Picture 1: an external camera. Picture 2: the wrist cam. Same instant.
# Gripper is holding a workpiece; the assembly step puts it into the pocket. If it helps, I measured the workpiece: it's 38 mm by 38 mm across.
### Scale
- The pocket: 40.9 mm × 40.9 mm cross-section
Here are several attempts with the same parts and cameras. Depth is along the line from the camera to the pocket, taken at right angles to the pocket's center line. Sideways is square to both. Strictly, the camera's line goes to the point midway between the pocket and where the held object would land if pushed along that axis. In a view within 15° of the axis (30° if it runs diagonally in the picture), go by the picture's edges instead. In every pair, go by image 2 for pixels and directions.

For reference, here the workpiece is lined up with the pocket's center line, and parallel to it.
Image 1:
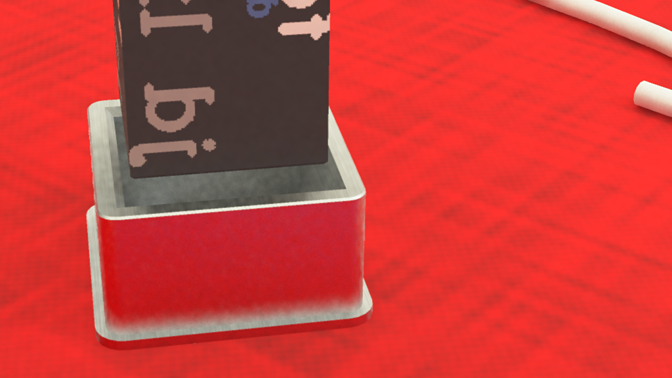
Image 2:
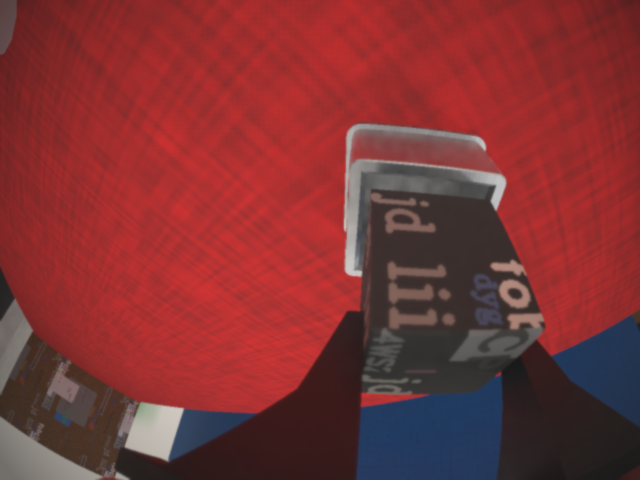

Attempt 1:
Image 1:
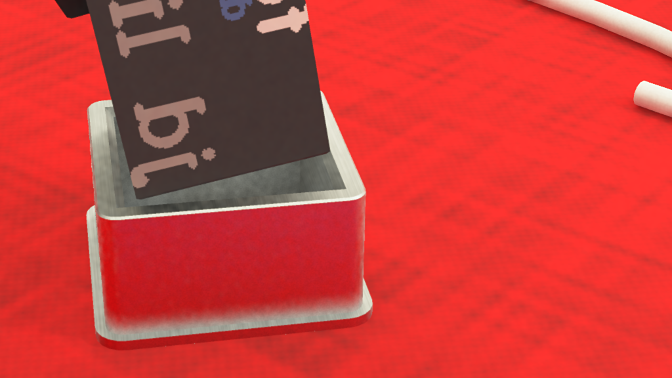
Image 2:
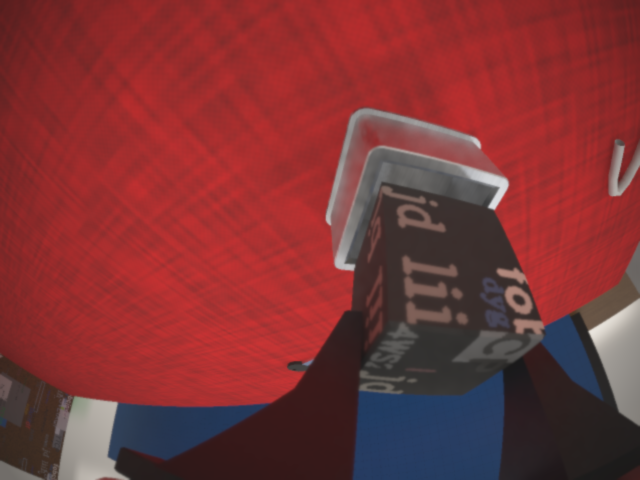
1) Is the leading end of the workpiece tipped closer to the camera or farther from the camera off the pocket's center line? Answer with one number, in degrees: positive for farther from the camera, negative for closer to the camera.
6.0
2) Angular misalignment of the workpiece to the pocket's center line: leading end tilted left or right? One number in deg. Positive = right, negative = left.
6.9
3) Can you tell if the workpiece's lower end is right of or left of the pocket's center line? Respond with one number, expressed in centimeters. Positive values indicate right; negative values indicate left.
-0.18
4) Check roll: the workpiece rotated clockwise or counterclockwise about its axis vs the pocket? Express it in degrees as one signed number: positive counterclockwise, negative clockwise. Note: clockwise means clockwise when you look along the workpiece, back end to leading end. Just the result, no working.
2.7
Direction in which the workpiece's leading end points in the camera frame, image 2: [0.13, -0.66, 0.74]

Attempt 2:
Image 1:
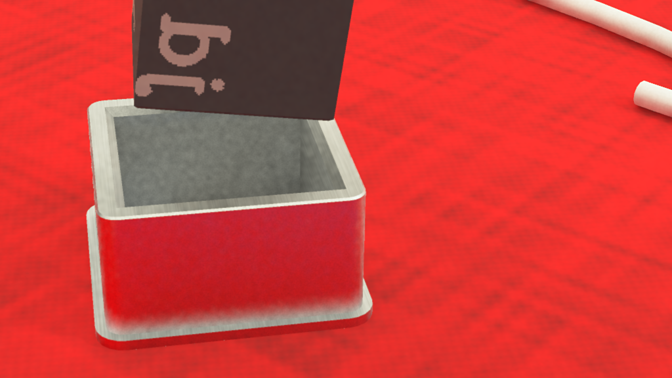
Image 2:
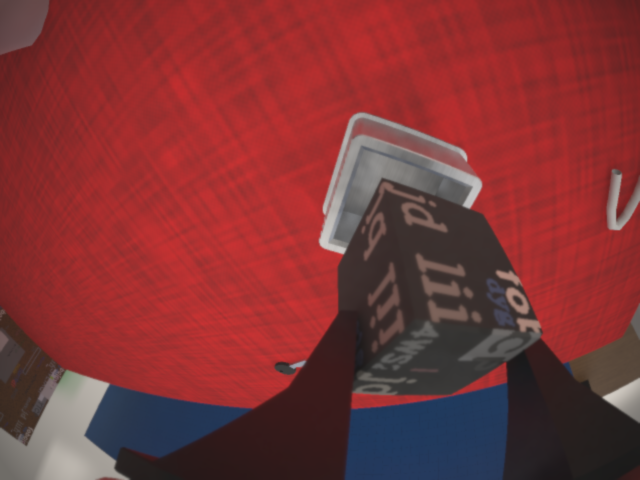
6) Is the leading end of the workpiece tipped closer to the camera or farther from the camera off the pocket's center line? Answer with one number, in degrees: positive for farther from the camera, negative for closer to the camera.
-6.3
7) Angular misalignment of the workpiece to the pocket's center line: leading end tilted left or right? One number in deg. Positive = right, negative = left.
-4.7
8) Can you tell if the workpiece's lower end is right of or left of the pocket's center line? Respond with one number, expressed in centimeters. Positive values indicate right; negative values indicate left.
0.28
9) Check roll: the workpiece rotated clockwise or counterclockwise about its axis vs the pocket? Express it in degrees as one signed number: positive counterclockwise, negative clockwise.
-3.0
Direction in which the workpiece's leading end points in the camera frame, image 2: [0.03, -0.66, 0.75]

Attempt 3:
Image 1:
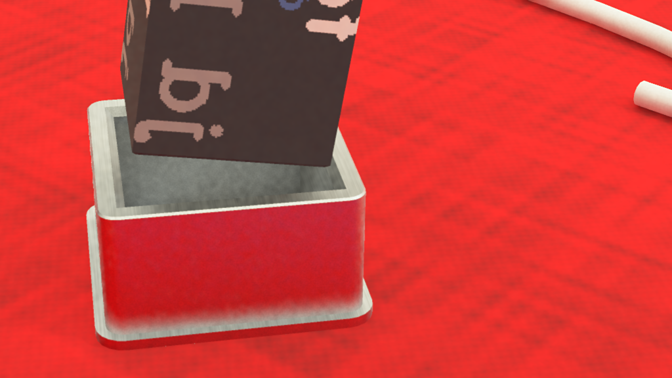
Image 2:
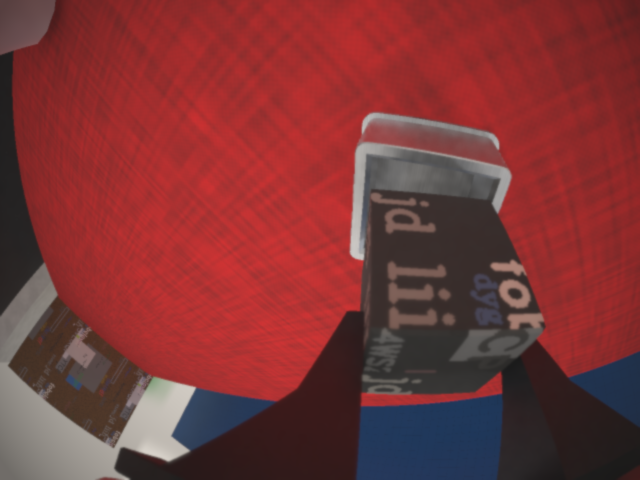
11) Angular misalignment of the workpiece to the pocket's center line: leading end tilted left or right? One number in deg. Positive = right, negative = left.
-9.1
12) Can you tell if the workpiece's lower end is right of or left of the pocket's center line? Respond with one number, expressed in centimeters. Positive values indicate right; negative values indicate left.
-0.04
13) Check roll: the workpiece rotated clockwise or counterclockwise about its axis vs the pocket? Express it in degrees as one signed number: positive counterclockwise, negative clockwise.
0.0
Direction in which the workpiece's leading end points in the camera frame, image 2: [0.13, -0.66, 0.74]

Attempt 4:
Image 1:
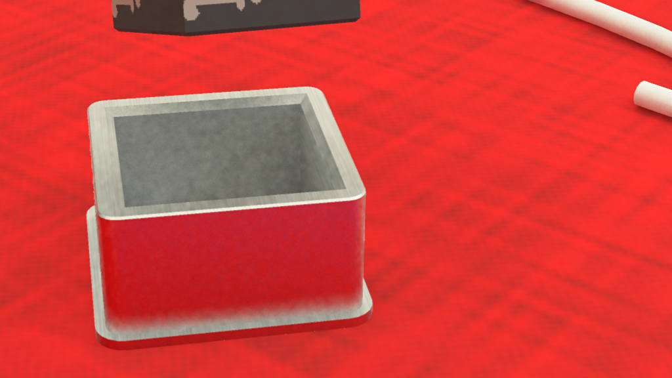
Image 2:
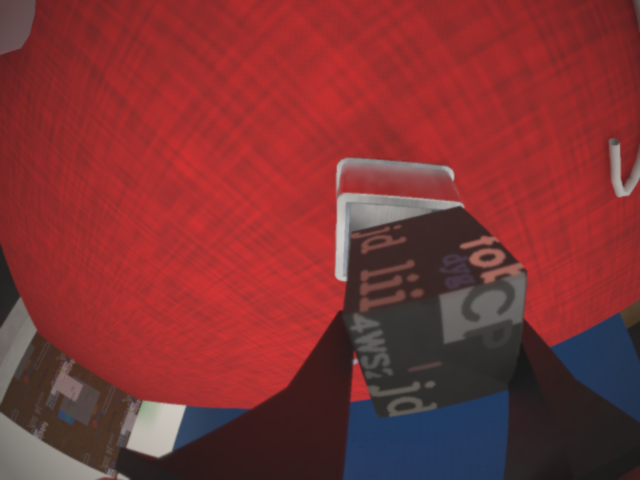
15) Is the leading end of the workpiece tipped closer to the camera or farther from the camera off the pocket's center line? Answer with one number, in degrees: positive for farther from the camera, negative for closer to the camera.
19.0
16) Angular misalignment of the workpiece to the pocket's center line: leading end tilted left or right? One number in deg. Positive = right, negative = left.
-4.6
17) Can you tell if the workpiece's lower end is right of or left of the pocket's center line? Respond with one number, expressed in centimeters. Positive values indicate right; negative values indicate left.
0.77
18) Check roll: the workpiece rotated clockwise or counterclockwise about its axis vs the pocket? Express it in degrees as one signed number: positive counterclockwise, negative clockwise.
18.7
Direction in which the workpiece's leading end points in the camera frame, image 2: [0.13, -0.37, 0.92]

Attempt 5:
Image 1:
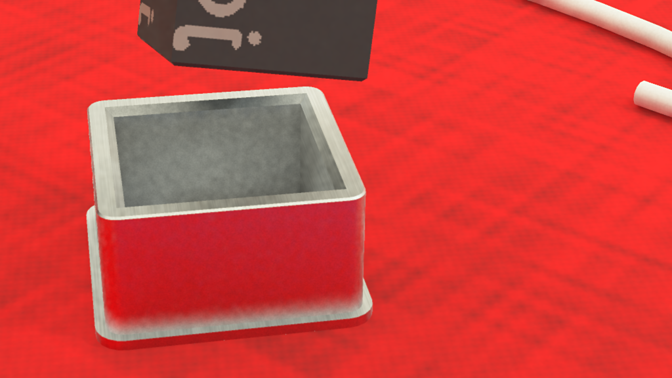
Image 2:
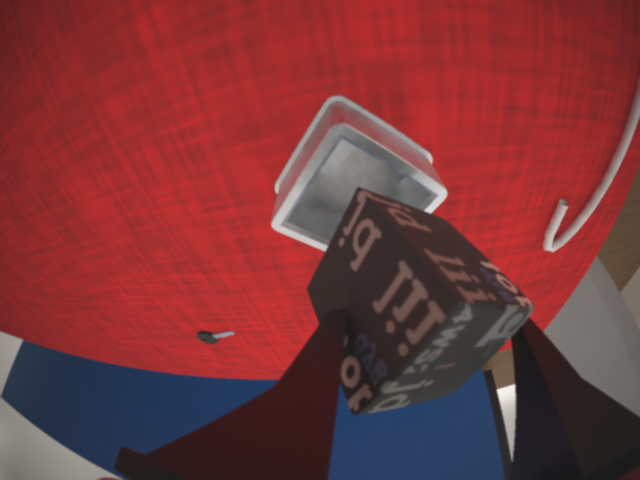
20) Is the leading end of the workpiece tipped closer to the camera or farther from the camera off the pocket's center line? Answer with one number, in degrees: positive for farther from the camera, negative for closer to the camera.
4.7
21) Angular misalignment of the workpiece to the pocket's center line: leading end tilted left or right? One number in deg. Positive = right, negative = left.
-17.7
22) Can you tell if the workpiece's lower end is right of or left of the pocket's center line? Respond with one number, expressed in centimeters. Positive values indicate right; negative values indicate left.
0.44
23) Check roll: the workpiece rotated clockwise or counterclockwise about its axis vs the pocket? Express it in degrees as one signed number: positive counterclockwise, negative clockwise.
5.1
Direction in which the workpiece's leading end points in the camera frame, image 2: [-0.27, -0.54, 0.80]
